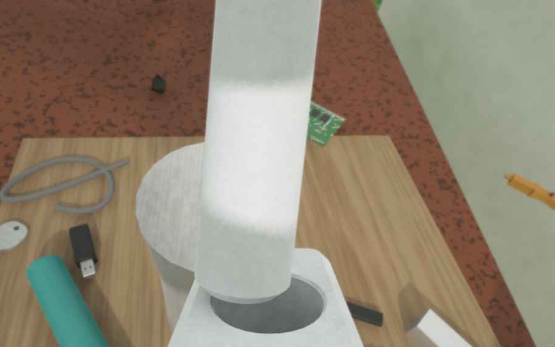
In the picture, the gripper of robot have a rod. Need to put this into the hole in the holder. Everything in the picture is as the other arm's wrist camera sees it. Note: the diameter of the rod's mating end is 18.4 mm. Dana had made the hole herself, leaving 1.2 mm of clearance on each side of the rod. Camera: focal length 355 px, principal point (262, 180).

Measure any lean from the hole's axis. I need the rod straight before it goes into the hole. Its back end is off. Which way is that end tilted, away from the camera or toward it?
Away from the camera.
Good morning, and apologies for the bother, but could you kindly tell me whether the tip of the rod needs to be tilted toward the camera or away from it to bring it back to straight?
Away
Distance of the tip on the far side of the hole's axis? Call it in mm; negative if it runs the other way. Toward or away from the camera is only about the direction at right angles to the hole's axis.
1.6
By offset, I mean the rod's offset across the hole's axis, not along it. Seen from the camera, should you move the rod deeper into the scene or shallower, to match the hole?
Shallower
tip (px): (241, 286)
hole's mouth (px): (268, 297)
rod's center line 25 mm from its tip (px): (254, 157)
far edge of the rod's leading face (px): (242, 272)
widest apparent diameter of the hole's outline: 111 px
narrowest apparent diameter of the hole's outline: 59 px
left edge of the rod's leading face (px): (204, 283)
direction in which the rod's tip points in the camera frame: [-0.10, 0.99, 0.12]
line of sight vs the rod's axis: 66.5°
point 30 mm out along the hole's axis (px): (269, 139)
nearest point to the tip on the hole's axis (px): (268, 290)
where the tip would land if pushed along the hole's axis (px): (242, 292)
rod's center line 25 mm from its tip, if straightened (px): (240, 158)
